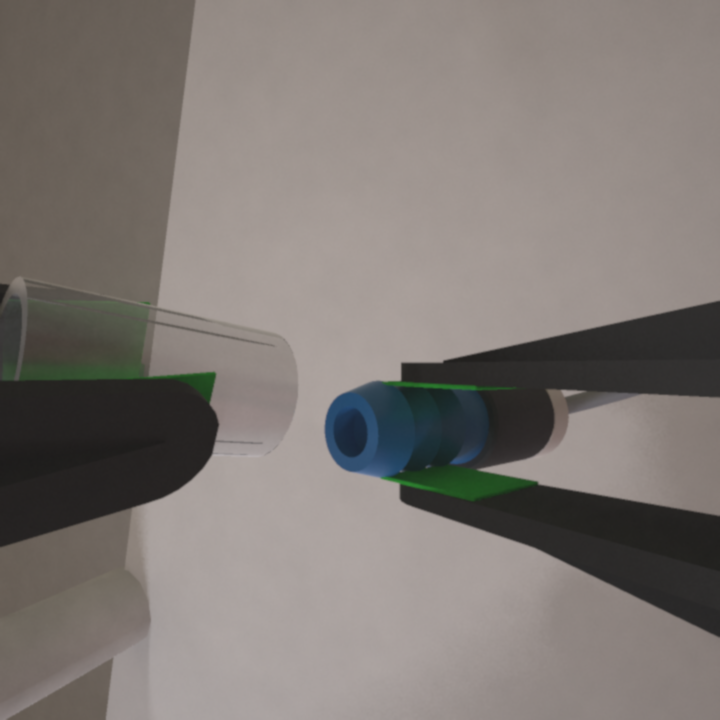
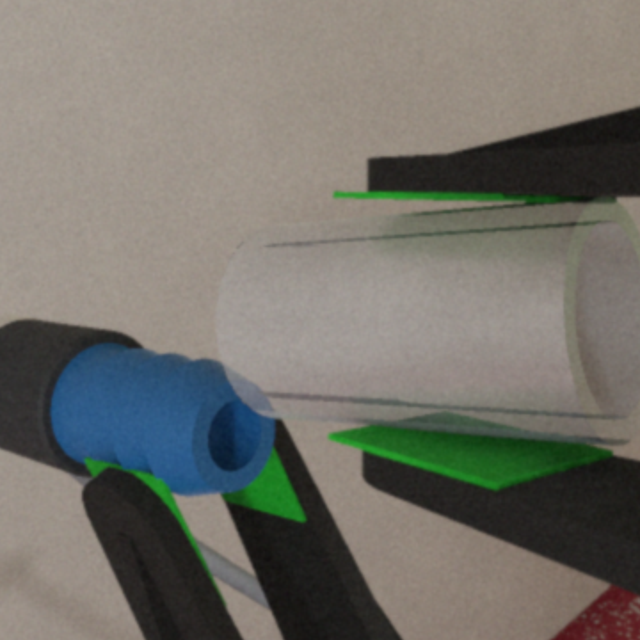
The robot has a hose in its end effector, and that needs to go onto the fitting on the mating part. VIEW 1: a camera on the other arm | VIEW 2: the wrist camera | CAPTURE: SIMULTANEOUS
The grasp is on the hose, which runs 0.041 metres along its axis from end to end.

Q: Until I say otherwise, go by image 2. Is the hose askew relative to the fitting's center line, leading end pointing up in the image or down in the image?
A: down
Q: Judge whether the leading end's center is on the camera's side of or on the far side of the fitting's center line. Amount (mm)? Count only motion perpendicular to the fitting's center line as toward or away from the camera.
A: 4.6 mm to the camera's side
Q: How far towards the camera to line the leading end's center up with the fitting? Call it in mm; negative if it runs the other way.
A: -4.6
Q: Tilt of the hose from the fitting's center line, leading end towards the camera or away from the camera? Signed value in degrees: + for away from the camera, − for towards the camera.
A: -6
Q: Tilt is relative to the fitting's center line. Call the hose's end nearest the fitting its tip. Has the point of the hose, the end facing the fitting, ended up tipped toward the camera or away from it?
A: Toward the camera
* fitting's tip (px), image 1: x=349, y=431
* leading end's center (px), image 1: x=261, y=393
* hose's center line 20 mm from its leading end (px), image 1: x=154, y=380
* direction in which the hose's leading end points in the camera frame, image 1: [0.72, 0.15, 0.68]
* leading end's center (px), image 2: x=279, y=319
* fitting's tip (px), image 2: x=235, y=435
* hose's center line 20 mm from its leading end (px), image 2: x=423, y=319
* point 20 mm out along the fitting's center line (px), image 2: x=352, y=463
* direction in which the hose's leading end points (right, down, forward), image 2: [-0.76, 0.10, 0.64]
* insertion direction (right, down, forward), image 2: [-0.68, 0.04, 0.73]
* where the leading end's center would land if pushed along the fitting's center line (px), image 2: x=228, y=314
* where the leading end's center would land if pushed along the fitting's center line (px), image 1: x=301, y=392
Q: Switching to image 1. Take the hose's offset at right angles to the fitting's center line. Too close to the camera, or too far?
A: Too far.
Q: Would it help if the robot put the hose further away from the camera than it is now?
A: No
